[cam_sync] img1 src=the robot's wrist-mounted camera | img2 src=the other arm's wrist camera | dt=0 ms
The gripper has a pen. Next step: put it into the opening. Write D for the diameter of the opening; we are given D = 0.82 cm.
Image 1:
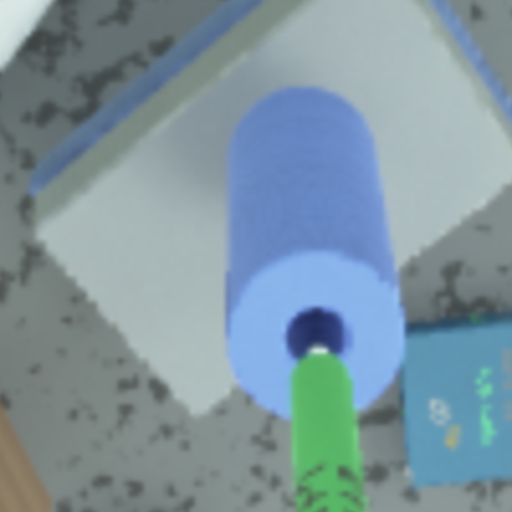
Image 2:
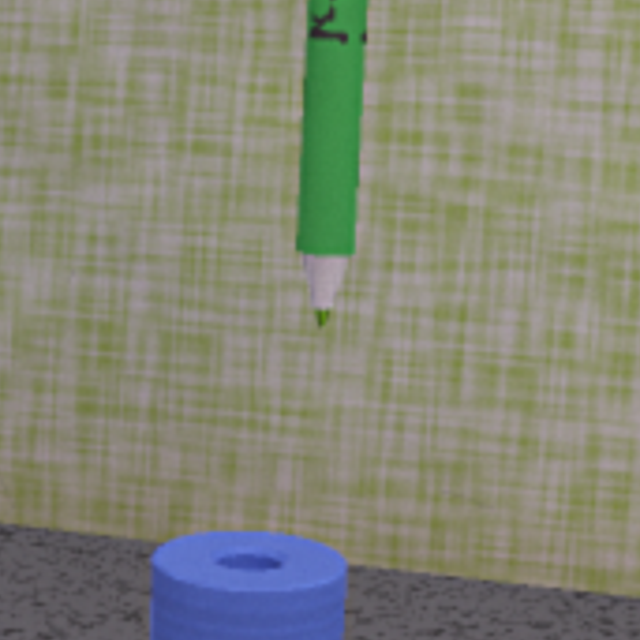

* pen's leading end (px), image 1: (317,347)
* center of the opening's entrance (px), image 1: (315,340)
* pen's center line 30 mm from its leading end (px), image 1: (327,472)
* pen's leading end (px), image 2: (321,326)
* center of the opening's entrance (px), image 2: (249,557)
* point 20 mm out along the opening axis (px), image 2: (256,395)
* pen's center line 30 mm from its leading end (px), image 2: (334,79)
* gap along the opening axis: 27 mm
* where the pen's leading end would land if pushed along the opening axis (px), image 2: (311,539)
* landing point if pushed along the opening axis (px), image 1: (309,253)

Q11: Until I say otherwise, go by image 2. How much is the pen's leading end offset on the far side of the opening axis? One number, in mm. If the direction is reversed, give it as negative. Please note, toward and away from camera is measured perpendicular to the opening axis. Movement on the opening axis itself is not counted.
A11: 9

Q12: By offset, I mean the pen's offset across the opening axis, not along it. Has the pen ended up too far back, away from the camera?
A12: Yes

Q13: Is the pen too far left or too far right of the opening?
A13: right

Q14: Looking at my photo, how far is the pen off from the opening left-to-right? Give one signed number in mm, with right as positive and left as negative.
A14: +7 mm
